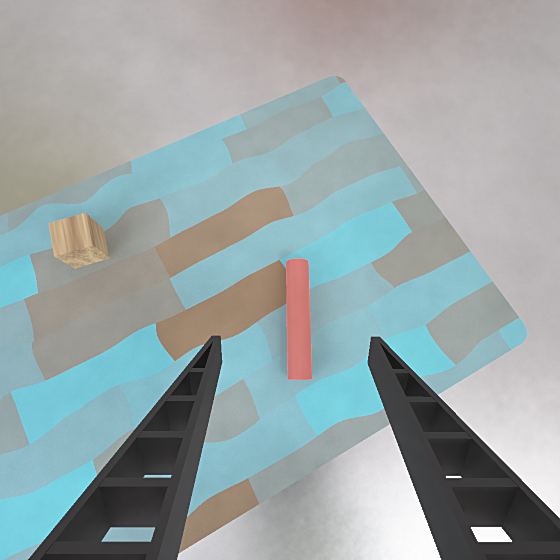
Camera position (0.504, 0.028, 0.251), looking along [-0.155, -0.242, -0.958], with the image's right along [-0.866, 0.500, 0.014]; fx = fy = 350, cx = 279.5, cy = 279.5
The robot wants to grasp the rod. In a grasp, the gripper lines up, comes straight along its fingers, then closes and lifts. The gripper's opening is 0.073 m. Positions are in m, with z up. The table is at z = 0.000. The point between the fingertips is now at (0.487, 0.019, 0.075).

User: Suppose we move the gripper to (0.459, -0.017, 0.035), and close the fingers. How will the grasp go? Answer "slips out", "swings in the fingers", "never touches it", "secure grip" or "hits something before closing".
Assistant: never touches it

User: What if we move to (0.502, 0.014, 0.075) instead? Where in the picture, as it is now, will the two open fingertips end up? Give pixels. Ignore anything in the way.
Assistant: (189, 356) and (338, 357)

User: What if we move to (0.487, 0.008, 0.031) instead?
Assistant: (224, 341) and (341, 342)

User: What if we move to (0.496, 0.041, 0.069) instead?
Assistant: (228, 400) and (376, 400)

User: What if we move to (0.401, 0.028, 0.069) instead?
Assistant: (372, 285) and (505, 286)
